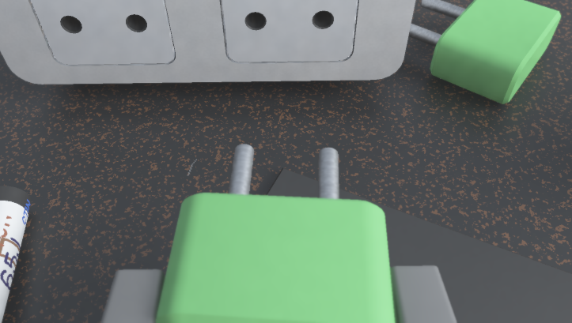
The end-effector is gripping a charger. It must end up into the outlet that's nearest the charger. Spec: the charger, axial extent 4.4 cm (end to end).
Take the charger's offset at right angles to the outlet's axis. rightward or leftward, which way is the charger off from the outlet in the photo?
leftward
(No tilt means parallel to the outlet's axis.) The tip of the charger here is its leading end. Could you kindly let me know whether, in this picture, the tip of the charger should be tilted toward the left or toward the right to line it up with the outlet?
The tip should be tilted toward the left.
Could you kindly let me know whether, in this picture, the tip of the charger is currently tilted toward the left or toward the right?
The tip is tilted toward the right.
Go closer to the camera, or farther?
Closer.
